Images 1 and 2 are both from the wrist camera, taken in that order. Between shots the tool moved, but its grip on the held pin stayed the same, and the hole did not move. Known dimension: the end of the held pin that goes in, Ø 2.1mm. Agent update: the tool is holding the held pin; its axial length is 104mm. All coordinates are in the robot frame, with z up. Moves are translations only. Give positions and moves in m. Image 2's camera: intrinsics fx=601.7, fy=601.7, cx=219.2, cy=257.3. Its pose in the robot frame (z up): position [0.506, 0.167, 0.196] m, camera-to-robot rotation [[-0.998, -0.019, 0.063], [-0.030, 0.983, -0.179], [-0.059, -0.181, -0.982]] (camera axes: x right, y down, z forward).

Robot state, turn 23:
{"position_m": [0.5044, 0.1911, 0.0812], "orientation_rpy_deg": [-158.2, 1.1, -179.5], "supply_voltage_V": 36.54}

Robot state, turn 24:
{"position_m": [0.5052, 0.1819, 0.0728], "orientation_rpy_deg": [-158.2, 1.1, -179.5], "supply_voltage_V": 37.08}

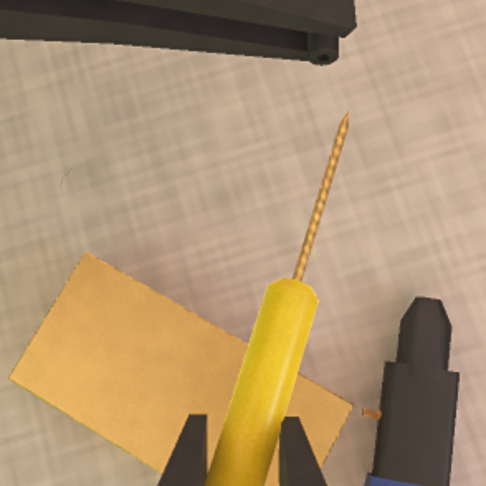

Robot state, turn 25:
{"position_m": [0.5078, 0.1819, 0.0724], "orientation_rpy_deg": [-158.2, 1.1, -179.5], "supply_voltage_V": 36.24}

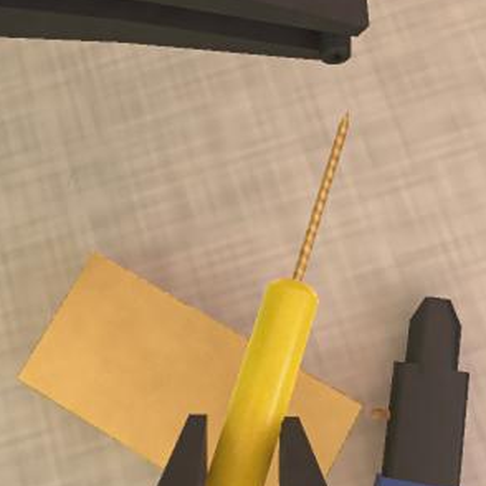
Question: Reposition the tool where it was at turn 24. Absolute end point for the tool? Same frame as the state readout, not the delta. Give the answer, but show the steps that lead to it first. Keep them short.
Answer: Now at [0.5078, 0.1819, 0.0724]
Move by [-0.0026, 0.0000, 0.0004]
x: 0.5078 - 0.0026 = 0.5052
y: 0.1819 + 0.0000 = 0.1819
z: 0.0724 + 0.0004 = 0.0728
Final answer: [0.5052, 0.1819, 0.0728]
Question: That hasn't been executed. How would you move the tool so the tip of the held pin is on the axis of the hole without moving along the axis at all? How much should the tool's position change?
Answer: [0.0025, 0.0000, -0.0003]
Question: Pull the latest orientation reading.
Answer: [-158.2, 1.1, -179.5]
